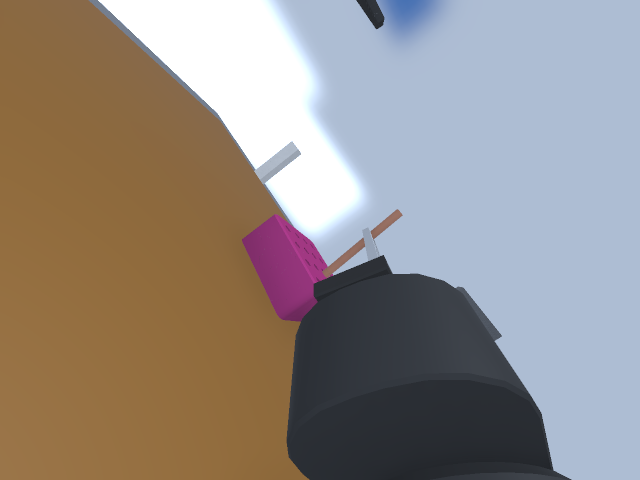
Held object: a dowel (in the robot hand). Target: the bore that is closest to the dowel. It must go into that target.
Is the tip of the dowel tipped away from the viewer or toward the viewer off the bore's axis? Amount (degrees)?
Away, 2°
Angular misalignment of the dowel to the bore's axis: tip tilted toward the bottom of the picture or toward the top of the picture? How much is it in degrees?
Down, 4°
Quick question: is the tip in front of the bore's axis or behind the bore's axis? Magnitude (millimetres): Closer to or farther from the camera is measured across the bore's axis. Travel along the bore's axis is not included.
Unclear from this view: somewhere between 4 mm in front and 12 mm behind. A closer look or another angle would help.
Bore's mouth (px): (318,281)
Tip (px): (324,274)
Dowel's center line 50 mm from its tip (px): (376,232)
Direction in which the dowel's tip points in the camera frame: [-0.75, 0.64, 0.15]
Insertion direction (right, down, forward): [-0.80, 0.59, 0.12]
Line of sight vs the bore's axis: 78°
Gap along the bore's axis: 6 mm
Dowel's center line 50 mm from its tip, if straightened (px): (379,235)
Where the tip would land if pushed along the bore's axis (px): (318,279)
